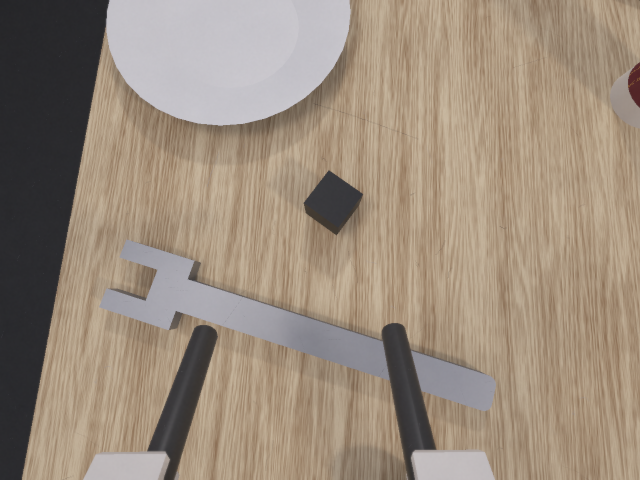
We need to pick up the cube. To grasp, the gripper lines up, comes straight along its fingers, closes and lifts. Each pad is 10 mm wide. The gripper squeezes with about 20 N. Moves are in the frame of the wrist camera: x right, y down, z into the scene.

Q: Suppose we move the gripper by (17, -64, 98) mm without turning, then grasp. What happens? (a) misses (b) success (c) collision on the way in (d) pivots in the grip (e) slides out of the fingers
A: b

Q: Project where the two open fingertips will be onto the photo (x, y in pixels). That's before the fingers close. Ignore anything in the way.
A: (286, 199) and (380, 198)

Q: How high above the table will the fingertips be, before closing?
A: 10 mm

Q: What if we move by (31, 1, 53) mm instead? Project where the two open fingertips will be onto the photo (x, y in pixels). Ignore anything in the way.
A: (303, 308) and (420, 307)

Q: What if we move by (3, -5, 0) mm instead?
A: (226, 319) and (390, 317)
